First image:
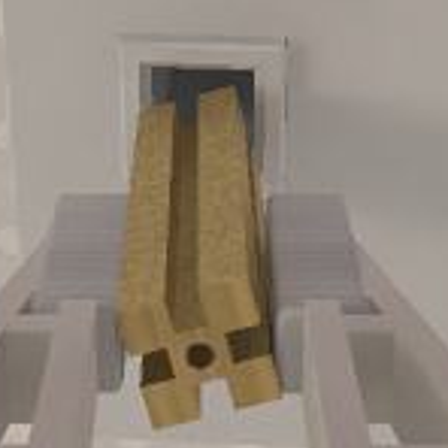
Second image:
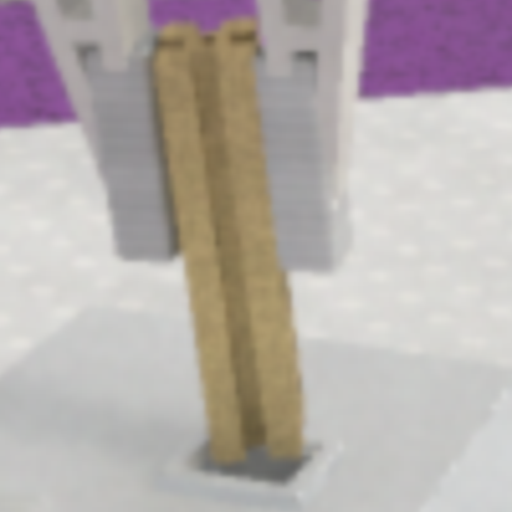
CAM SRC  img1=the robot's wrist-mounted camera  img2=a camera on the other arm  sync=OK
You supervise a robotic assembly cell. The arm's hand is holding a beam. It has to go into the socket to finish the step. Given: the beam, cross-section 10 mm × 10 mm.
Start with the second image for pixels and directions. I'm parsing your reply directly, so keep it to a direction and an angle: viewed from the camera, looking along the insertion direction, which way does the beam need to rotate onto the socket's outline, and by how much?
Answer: clockwise 16°
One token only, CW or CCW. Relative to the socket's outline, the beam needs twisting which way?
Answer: CW
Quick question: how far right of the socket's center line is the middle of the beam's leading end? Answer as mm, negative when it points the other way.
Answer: 1
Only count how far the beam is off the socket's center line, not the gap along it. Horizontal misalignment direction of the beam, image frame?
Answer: right
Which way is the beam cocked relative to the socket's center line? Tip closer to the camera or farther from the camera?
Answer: Farther
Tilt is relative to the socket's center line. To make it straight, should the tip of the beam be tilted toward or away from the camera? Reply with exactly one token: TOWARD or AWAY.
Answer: TOWARD
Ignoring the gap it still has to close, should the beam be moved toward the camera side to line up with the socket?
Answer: Yes
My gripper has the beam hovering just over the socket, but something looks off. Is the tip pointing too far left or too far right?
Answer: Too far right.
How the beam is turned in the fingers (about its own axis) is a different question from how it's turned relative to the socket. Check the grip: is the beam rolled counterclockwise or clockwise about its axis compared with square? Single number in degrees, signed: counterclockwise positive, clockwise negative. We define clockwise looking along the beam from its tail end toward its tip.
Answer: 16
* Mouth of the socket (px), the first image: [202, 118]
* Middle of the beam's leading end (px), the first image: [199, 143]
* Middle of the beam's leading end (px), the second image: [259, 436]
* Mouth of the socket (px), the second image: [252, 456]
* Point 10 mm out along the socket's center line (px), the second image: [255, 372]
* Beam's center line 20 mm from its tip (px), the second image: [239, 280]
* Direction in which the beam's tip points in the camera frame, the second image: [0.09, 0.85, 0.52]
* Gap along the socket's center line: 2 mm
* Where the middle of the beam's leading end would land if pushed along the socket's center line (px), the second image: [259, 449]
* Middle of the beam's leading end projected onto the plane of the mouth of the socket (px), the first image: [201, 135]
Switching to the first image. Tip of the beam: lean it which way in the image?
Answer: Right
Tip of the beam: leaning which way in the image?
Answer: Left
